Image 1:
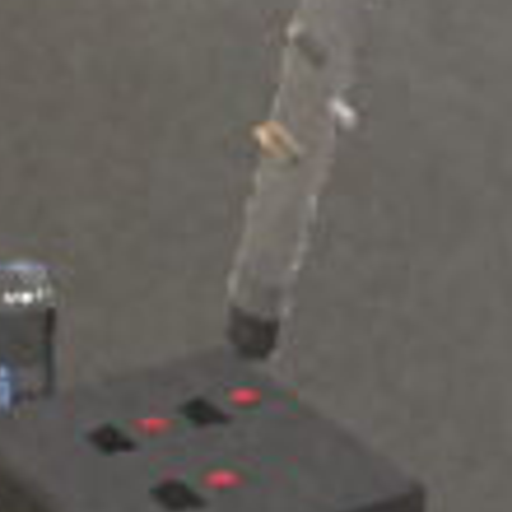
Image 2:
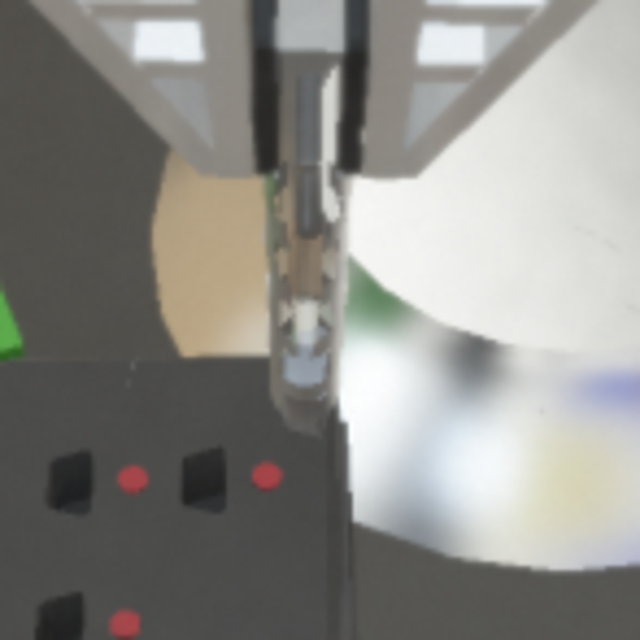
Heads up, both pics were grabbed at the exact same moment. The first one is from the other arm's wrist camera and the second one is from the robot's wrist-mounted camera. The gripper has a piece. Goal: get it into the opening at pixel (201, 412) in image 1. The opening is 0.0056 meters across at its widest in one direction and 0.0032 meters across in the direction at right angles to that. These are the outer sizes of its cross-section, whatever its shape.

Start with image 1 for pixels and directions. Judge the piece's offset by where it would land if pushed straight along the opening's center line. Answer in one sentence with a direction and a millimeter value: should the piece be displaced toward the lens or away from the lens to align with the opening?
It should be displaced 7.3 mm toward the lens.

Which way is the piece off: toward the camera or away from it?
Away from the camera, 7.3 mm.

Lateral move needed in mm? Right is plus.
-4.0 mm

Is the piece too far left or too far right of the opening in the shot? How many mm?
Right, 4.0 mm

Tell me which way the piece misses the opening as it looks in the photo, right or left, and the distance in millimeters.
Right, 4.0 millimeters

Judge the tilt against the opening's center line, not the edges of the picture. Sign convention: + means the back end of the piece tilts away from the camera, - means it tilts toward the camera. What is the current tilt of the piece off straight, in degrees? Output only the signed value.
-15

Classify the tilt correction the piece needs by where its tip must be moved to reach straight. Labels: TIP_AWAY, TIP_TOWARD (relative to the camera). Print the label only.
TIP_TOWARD

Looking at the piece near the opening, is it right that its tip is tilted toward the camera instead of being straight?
No

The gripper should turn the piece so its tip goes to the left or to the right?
So the tip goes to the right.

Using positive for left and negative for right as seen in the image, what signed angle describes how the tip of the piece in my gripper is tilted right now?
11°

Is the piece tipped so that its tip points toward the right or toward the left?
Its tip points toward the left.
